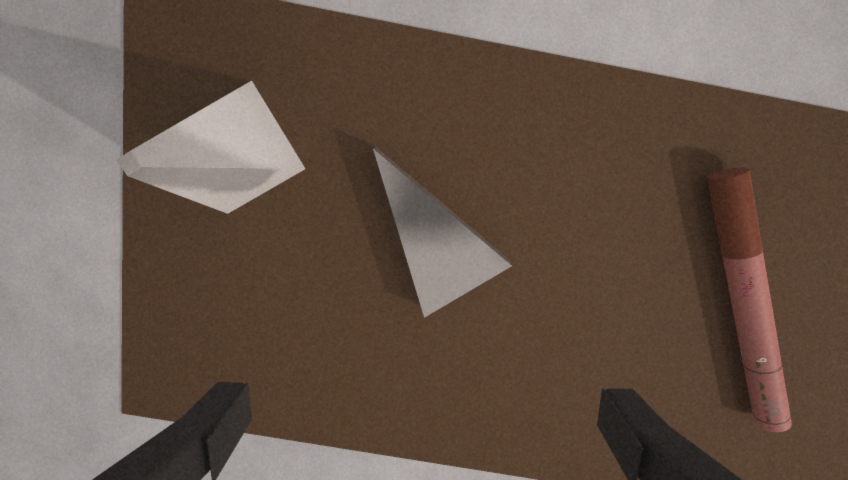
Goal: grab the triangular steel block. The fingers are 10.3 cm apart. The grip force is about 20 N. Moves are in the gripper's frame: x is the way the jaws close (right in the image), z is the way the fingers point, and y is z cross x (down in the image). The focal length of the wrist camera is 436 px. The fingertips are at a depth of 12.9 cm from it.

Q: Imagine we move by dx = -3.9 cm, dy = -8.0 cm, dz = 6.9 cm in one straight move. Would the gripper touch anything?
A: Yes
